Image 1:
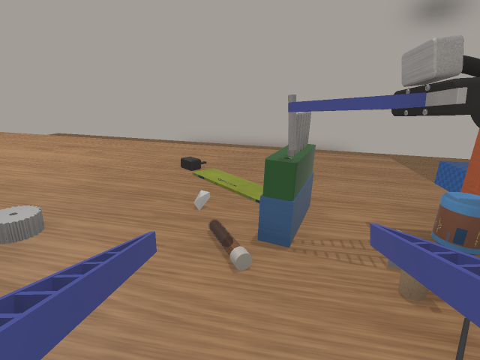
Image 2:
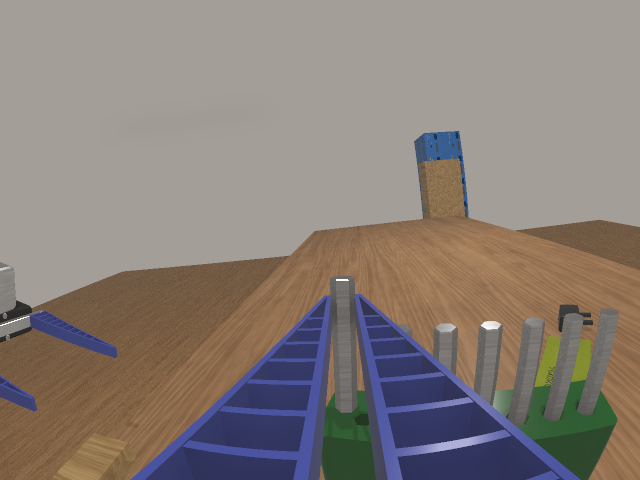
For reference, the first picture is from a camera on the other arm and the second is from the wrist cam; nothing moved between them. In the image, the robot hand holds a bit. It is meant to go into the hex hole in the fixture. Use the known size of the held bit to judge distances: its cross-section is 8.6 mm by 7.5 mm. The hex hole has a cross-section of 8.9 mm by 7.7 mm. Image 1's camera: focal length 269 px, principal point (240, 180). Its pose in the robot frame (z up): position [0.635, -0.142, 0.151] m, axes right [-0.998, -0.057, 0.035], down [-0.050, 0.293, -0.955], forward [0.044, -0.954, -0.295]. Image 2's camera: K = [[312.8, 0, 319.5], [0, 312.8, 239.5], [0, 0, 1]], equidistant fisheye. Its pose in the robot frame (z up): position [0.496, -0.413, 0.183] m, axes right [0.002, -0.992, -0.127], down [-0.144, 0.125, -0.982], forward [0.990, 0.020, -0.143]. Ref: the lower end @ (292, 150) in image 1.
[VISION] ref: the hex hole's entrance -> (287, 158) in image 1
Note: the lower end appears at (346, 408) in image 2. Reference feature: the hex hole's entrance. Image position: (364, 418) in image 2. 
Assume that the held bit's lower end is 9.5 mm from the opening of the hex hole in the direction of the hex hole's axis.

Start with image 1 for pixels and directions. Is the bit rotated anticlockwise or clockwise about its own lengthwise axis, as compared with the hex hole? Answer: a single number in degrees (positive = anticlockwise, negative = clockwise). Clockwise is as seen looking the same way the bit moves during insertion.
+17
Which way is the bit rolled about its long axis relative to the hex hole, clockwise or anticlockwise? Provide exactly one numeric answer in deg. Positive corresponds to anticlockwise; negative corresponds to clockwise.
+17
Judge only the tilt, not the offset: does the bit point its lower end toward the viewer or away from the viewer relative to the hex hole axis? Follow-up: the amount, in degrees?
toward, 4 degrees
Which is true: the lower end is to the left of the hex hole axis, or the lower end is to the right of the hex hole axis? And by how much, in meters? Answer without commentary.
right, 0.004 m
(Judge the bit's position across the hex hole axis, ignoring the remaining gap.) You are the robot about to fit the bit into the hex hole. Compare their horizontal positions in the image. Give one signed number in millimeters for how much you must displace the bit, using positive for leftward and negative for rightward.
+4 mm
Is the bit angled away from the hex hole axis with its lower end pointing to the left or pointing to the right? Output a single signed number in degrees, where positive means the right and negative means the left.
+5
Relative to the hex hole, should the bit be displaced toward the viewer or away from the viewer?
Away from the viewer
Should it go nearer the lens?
No
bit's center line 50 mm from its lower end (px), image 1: (292, 98)
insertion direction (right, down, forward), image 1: [-0.03, 0.95, 0.29]
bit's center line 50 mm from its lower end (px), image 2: (342, 287)
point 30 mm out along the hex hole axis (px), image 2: (358, 359)
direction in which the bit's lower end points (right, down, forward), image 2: [0.05, 1.00, 0.06]
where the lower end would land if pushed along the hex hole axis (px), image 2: (348, 425)
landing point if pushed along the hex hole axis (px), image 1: (291, 159)
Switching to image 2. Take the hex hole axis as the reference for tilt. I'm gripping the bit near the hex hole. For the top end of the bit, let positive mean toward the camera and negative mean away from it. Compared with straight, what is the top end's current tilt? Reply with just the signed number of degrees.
-5
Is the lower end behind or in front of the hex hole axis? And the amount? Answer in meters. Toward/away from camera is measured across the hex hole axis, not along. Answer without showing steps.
in front, 0.003 m
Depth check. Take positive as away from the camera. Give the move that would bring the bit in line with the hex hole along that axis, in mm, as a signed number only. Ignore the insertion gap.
+3
